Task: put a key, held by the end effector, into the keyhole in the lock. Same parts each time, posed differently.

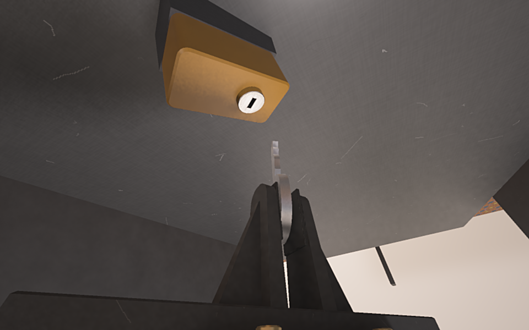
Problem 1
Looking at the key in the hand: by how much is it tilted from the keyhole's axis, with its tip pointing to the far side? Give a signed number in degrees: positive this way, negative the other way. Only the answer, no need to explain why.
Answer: 17
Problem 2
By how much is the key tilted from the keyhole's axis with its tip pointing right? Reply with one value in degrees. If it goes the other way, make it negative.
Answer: 12
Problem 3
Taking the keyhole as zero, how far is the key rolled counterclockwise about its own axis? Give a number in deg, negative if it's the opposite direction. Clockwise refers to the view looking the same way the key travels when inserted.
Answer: 23
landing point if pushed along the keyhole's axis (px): (255,98)
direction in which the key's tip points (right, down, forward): [-0.02, -0.74, 0.67]
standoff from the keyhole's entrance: 37 mm

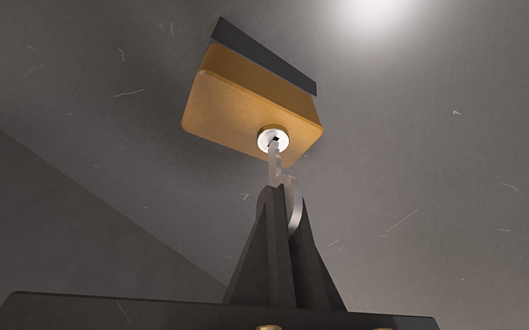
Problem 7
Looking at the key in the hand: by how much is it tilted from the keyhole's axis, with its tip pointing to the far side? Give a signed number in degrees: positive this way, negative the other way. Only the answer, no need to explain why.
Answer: 0
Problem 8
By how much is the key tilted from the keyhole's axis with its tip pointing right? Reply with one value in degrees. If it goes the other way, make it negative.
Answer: 0
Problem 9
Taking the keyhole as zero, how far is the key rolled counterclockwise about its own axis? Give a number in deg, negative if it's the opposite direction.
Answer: 0
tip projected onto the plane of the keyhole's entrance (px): (273,142)
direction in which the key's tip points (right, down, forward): [-0.02, -0.74, 0.67]
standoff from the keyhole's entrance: 0 mm

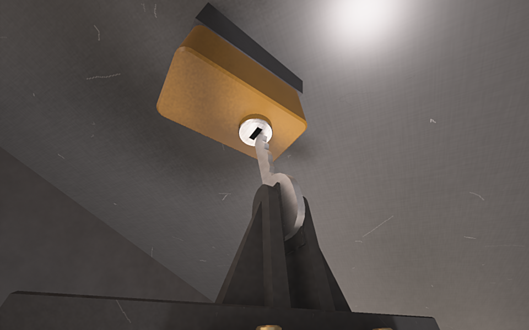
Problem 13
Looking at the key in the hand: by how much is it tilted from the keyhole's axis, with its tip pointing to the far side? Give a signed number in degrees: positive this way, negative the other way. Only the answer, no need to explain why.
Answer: -8
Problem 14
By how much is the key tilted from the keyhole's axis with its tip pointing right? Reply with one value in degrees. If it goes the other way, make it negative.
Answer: -8
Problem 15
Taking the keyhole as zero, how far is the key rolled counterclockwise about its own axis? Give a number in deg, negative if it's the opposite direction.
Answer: 0
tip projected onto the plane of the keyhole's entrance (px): (260,135)
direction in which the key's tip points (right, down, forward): [-0.18, -0.80, 0.57]
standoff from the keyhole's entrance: 0 mm

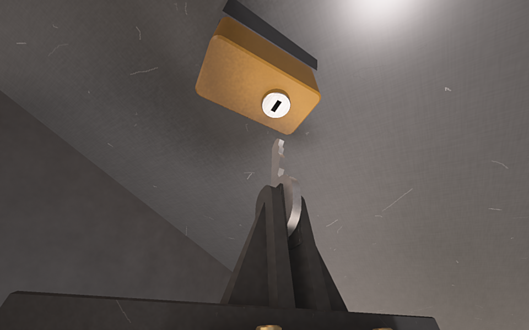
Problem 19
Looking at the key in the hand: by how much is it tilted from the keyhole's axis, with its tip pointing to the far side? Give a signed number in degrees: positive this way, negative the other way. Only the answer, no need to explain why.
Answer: -1
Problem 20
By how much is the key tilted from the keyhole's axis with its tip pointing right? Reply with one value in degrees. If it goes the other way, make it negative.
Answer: 3
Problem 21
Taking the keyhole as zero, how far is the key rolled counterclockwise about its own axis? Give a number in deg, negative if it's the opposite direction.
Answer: 0
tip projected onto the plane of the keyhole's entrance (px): (276,111)
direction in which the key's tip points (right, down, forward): [0.05, -0.77, 0.64]
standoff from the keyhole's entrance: 28 mm

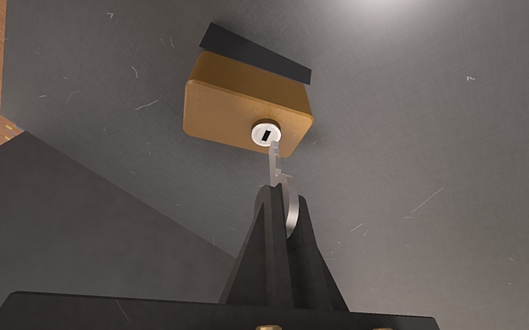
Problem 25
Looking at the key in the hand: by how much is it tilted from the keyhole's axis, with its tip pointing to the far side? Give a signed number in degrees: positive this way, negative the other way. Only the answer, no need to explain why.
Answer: 2
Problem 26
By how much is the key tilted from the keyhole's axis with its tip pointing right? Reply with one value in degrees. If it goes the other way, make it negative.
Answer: -1
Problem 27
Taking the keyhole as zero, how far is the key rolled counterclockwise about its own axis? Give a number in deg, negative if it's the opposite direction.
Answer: -1
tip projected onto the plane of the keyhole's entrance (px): (273,132)
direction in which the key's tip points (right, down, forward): [-0.02, -0.74, 0.67]
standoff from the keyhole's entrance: 9 mm

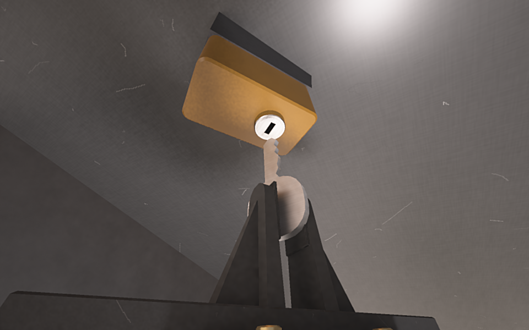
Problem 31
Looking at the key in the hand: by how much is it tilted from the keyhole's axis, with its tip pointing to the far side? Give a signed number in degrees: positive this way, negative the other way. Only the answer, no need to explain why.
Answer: -3
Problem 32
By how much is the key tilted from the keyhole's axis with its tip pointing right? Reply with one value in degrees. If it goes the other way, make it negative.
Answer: 0
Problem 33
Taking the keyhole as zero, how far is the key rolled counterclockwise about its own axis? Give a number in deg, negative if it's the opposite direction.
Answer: -28
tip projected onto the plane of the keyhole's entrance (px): (269,128)
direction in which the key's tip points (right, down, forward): [-0.03, -0.76, 0.65]
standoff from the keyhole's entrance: 11 mm

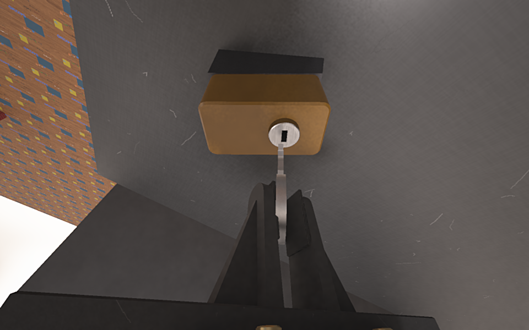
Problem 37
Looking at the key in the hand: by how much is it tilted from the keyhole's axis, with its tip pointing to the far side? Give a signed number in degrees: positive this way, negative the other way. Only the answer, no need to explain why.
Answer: 2
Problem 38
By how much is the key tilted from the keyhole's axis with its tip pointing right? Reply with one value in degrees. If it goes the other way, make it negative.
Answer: 3
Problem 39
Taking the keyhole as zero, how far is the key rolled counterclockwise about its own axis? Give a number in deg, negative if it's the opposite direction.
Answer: 2
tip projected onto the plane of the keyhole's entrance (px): (280,139)
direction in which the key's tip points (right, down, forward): [0.06, -0.71, 0.71]
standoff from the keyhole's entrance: 6 mm

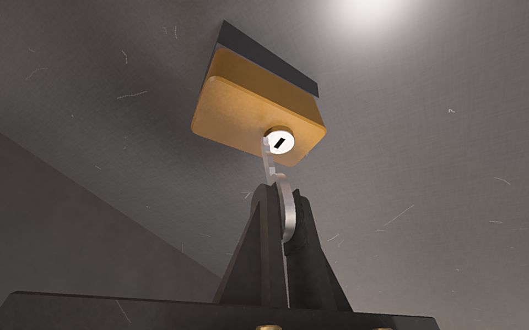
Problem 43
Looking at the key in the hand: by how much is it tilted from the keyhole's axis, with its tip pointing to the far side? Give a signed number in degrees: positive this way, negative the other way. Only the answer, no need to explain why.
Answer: -5
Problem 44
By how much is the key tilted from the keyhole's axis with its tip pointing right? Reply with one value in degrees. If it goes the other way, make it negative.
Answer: -6
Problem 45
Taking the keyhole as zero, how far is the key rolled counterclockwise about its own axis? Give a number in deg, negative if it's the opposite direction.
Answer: 19
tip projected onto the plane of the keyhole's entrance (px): (263,134)
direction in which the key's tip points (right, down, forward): [-0.15, -0.78, 0.60]
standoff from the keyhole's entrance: 4 mm
